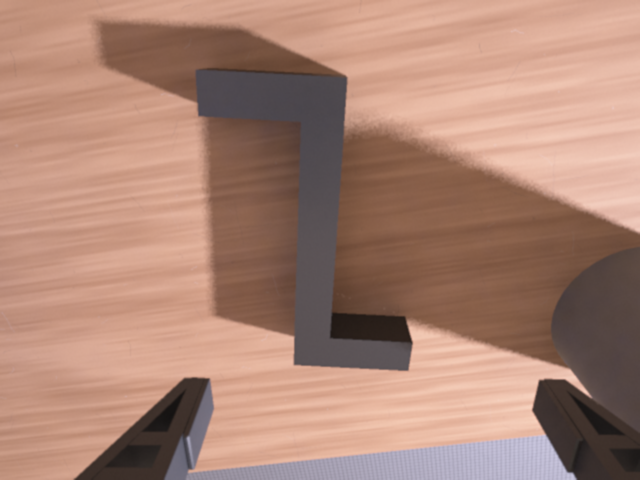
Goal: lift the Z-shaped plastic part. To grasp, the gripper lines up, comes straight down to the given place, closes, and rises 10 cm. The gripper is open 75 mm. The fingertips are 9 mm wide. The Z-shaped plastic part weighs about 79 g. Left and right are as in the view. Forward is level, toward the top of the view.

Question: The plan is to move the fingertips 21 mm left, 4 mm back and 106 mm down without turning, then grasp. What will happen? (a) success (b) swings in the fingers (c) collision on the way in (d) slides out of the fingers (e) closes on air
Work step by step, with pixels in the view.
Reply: Open fingertips: (223, 235) and (386, 235)
Their height above the table: 14 mm
Way in: clear.
The fingers overlap it by 9 mm from their tips.
Width at the pads: 17 mm
Once gripped, the pads press on it head-on.
Weight: about 79 g
Center of mass: (317, 231), 1 mm horizontally from the middle of where it's gripped
The pads can hold that.
Answer: a

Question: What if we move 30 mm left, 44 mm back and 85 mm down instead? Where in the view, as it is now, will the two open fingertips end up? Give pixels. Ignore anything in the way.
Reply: (202, 334) and (367, 334)

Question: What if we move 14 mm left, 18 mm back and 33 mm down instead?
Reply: (199, 364) and (434, 365)

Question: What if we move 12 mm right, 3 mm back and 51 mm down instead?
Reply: (285, 295) and (505, 295)

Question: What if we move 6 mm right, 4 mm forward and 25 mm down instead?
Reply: (254, 319) and (521, 319)

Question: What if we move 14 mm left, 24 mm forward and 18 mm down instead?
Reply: (167, 266) and (466, 266)
